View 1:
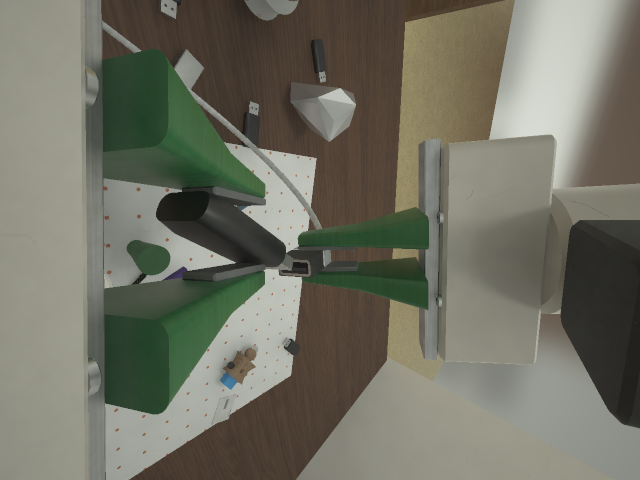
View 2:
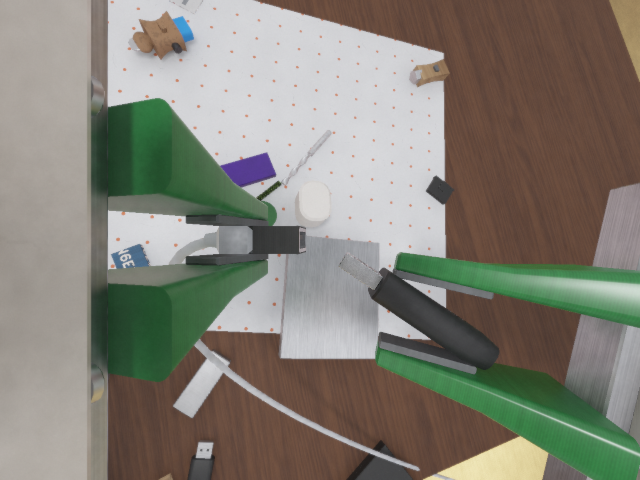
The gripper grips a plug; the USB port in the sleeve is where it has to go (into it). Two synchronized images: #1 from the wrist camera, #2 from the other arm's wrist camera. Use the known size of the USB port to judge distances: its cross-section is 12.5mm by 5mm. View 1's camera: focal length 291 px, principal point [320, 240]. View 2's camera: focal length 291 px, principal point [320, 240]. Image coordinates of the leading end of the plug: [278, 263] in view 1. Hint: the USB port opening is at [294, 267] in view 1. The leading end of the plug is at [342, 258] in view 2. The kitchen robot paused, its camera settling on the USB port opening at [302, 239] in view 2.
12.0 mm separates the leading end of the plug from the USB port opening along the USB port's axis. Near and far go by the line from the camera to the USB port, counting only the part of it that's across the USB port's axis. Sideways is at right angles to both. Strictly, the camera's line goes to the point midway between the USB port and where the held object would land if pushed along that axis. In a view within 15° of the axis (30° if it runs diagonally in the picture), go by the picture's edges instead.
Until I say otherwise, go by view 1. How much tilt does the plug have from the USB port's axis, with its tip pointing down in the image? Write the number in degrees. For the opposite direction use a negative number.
28.1

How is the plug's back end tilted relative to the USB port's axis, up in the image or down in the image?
up

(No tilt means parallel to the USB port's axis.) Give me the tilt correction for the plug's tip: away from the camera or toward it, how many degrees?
Toward the camera, 19.3°

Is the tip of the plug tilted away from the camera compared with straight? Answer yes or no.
yes

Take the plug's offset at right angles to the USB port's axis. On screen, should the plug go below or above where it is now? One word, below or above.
below

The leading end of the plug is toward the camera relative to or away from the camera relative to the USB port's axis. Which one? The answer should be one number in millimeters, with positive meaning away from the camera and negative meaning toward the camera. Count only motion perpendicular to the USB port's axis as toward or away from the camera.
-3

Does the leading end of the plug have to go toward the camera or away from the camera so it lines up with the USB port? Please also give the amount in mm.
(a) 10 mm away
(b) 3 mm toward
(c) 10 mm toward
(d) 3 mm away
d

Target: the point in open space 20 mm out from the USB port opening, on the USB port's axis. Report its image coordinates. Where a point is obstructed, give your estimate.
[268, 285]

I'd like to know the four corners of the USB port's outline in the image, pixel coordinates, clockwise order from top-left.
[280, 261], [307, 262], [308, 274], [281, 272]

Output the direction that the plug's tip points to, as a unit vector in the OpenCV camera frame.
[0.35, 0.35, 0.87]

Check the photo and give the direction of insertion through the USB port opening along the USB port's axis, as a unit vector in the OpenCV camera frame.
[0.38, -0.23, 0.90]

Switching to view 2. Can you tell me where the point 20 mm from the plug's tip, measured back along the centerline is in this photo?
[400, 296]

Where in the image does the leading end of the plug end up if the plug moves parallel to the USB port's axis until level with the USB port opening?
[302, 258]

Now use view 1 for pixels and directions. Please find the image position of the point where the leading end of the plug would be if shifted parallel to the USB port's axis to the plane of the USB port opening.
[293, 254]
